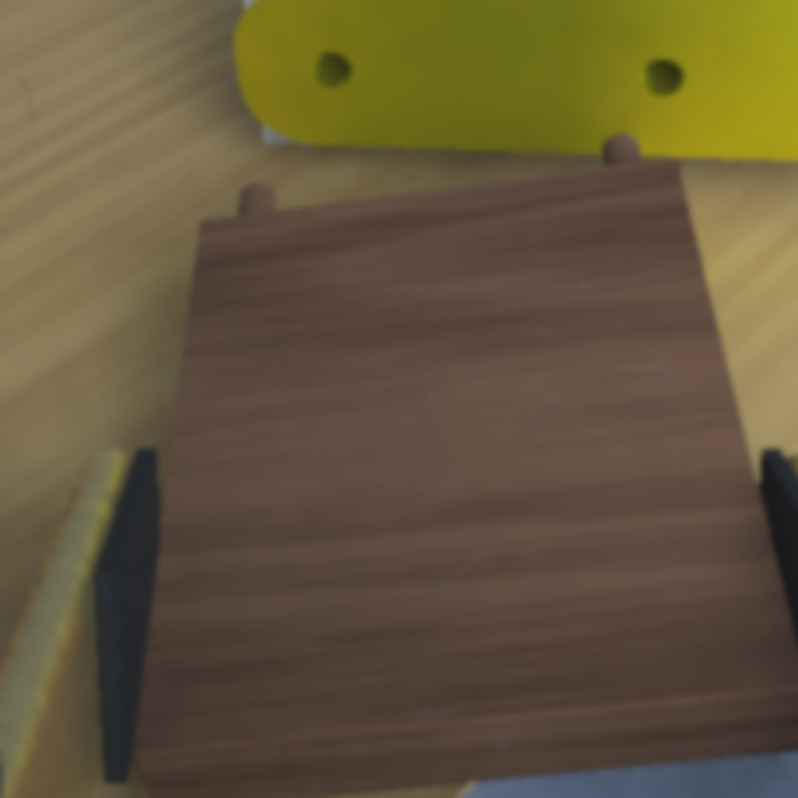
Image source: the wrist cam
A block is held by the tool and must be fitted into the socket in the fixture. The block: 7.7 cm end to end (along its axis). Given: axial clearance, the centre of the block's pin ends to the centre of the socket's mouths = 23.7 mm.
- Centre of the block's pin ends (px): [437, 169]
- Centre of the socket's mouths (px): [494, 73]
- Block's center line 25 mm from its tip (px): [444, 313]
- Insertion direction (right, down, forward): [0.20, -0.56, 0.81]
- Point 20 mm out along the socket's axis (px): [469, 155]
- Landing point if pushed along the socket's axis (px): [468, 71]

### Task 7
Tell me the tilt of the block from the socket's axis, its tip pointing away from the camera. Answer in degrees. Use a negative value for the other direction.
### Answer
-1.4

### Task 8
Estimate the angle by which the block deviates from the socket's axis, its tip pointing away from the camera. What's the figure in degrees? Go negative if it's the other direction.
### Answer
-1.4

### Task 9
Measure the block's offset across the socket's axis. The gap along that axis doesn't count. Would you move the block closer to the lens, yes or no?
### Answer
Yes

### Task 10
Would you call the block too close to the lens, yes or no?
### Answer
No

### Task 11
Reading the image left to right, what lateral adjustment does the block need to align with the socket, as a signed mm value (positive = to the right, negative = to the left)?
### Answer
+3 mm

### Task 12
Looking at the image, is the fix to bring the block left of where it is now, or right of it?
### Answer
The fix is to bring it right.

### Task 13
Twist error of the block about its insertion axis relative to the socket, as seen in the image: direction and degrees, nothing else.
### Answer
counterclockwise 4.2°

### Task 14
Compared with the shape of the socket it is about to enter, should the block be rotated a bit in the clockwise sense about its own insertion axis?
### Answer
Yes

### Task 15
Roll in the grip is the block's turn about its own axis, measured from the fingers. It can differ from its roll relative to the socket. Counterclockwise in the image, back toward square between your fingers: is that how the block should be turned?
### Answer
No

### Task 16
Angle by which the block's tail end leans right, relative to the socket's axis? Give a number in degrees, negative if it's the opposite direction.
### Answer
12.2

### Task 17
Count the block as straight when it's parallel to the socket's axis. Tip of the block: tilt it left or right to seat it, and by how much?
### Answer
Right by 12.2°
